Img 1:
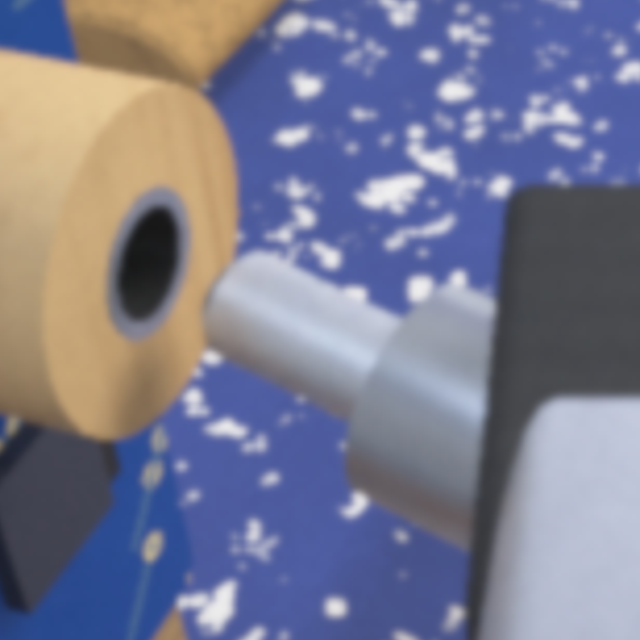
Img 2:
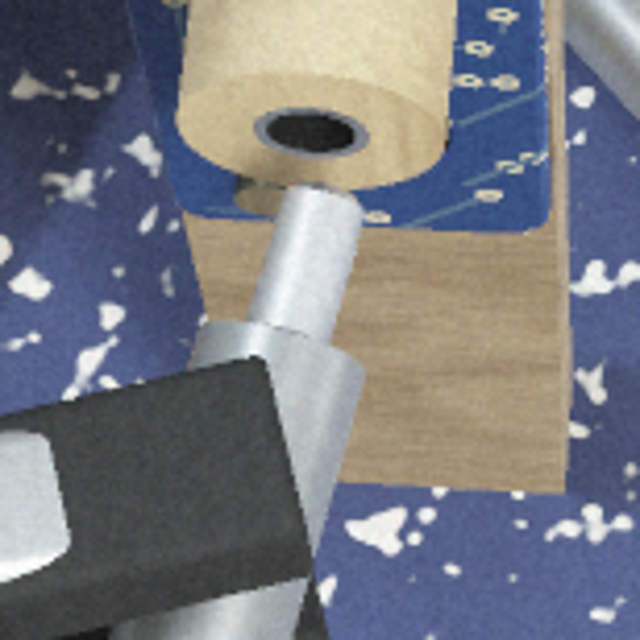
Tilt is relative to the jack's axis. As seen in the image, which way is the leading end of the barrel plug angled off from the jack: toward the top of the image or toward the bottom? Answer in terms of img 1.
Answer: top
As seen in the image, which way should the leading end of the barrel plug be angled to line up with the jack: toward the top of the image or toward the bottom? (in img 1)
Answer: bottom
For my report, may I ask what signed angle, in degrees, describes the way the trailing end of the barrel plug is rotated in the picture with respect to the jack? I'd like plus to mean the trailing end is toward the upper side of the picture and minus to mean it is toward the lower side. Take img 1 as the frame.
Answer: -12°
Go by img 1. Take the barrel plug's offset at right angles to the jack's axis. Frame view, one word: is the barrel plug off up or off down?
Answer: down
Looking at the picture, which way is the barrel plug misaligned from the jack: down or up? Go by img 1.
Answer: Down
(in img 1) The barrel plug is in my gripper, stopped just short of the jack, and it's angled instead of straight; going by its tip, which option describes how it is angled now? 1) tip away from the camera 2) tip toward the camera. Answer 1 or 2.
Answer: 1
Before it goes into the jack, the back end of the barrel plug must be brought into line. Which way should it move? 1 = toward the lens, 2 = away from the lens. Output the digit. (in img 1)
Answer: 2
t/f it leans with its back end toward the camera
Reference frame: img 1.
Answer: true
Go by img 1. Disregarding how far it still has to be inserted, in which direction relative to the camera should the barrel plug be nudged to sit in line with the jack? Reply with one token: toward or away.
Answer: toward
